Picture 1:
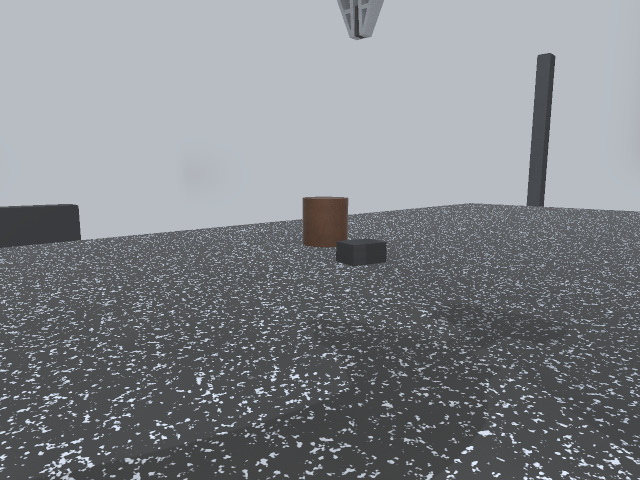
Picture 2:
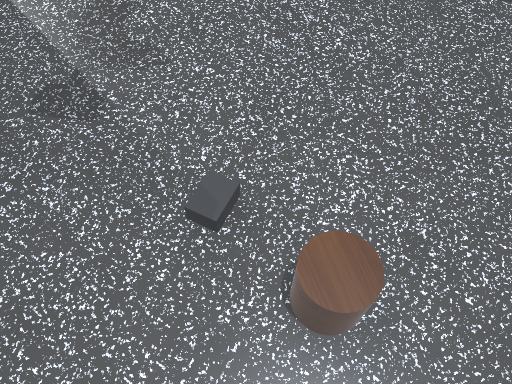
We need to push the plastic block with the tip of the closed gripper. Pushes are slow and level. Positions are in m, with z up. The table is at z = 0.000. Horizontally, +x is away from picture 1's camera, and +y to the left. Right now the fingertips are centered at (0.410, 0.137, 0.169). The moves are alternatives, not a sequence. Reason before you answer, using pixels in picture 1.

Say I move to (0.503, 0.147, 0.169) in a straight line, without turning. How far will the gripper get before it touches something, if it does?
Path of the gripper's tip: (360, 37) to (338, 71)
Height above the table: 0.169 m to 0.169 m
Nothing is in the way.
Answer: All the way

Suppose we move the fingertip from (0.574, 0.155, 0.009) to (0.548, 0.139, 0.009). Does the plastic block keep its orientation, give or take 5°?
Center of mass: (361, 251)
Path: (326, 248) to (342, 253)
Looking along the push, its line passes 0.017 m right of the center of mass.
Pushing on the right turns it counterclockwise.
Answer: No

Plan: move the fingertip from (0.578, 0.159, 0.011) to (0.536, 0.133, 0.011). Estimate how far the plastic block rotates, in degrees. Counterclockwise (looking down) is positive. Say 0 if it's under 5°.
Center of mass: (361, 251)
Path: (322, 246) to (349, 253)
Looking along the push, its line passes 0.018 m right of the center of mass.
Pushing on the right turns it counterclockwise.
Answer: 55

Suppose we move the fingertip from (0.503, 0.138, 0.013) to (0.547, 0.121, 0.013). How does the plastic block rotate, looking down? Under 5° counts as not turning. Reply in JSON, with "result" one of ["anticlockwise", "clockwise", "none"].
Center of mass: (361, 251)
Path: (347, 258) to (361, 249)
Looking along the push, its line passes 0.001 m right of the center of mass.
That leaves almost no lever to turn it.
Answer: {"result": "none"}

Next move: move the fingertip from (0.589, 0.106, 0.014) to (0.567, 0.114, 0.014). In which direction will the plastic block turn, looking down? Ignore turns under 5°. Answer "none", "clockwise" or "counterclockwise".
Center of mass: (361, 251)
Path: (371, 242) to (366, 245)
Looking along the push, its line passes 0.001 m left of the center of mass.
That leaves almost no lever to turn it.
Answer: none
